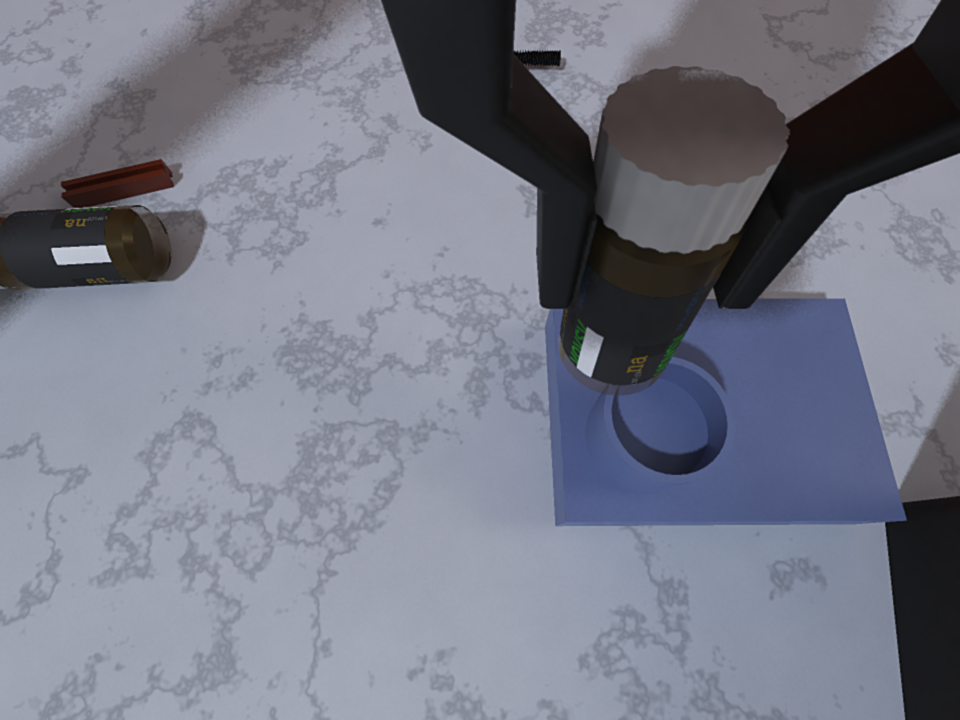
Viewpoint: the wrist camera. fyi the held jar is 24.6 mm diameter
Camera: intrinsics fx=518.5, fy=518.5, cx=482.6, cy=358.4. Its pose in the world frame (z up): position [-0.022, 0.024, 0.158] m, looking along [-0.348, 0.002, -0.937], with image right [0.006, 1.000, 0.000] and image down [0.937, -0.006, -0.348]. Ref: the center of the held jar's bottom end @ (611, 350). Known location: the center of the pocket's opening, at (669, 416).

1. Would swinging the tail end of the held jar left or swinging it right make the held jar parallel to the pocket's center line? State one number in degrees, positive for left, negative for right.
-2
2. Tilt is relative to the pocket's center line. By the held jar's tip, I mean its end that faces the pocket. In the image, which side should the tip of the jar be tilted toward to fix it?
Left
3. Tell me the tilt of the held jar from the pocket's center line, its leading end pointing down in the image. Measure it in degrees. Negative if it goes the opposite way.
8
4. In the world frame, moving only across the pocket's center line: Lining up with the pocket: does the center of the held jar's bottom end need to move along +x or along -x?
+x
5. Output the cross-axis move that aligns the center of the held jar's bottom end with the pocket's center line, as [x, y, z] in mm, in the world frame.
[14.8, 12.7, 0.0]
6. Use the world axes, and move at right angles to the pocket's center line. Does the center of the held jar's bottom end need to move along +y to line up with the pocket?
yes
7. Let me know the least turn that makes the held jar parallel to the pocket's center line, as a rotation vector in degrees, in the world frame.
[-2, 8, 0]
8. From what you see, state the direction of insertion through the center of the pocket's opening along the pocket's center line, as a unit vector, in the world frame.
[0.00, 0.00, -1.00]
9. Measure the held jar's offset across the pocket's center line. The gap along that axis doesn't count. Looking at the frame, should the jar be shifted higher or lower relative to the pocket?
Lower
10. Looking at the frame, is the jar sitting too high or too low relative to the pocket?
Too high
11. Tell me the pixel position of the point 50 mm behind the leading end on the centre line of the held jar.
(671, 182)
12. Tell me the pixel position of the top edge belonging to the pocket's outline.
(662, 362)
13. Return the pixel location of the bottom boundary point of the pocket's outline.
(676, 475)
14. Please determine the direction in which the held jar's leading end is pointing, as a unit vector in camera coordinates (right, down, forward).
[0.04, 0.48, 0.88]
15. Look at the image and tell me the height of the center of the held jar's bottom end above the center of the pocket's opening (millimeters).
3.6 mm
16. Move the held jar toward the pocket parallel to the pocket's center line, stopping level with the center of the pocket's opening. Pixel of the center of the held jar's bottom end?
(607, 356)
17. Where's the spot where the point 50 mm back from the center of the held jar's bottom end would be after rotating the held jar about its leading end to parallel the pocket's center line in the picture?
(693, 220)
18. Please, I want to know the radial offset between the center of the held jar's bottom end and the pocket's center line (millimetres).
19.5 mm
